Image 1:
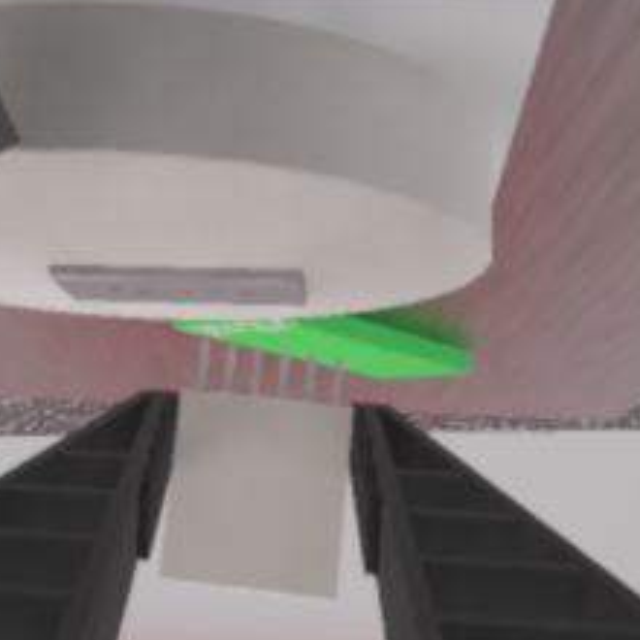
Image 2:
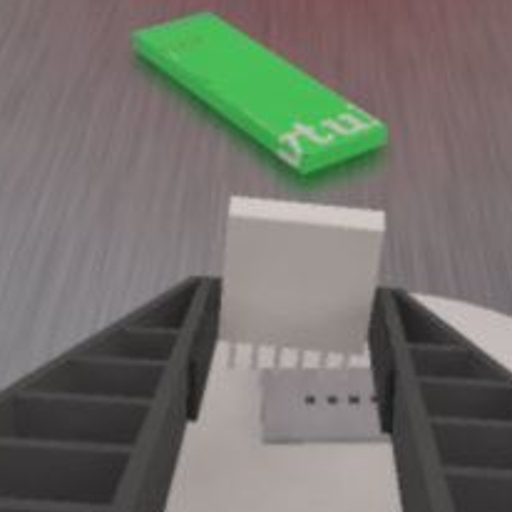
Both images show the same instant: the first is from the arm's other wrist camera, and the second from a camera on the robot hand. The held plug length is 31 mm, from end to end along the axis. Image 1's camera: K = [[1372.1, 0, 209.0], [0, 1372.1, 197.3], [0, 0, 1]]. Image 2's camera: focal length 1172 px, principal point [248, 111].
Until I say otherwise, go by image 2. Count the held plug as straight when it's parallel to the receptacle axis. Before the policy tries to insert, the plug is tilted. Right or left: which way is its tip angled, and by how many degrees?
Left, 4 degrees
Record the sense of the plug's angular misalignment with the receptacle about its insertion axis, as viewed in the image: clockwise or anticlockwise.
clockwise
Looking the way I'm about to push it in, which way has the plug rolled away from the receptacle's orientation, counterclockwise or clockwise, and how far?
Clockwise, 5°.
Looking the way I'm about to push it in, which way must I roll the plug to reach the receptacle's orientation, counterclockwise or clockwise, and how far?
Counterclockwise, 5°.
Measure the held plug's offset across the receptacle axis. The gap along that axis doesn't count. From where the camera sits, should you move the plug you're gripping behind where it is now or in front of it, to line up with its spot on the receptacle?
Behind
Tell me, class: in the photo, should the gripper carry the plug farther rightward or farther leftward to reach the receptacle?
It should carry it farther rightward.
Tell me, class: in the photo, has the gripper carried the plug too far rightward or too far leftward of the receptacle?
It has carried it too far leftward.
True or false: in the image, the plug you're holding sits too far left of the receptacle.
True
